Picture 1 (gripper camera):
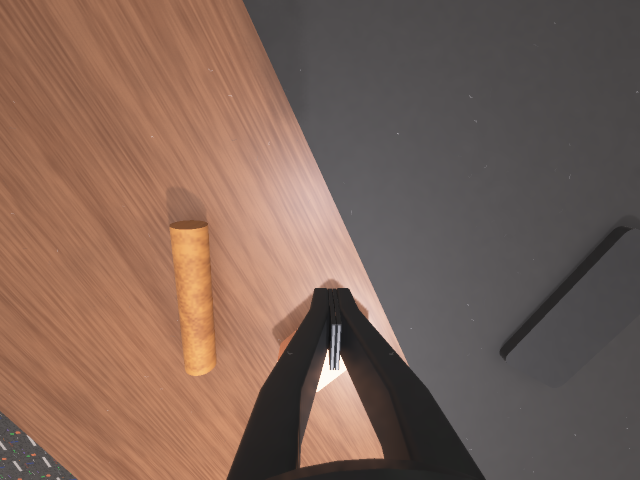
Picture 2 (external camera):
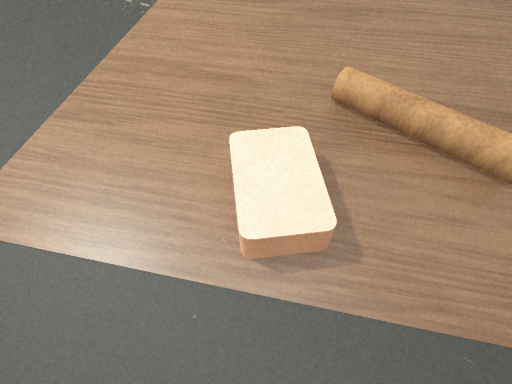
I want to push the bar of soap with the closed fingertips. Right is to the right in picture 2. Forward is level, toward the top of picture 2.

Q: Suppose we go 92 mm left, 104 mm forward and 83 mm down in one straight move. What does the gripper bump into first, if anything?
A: The bar of soap
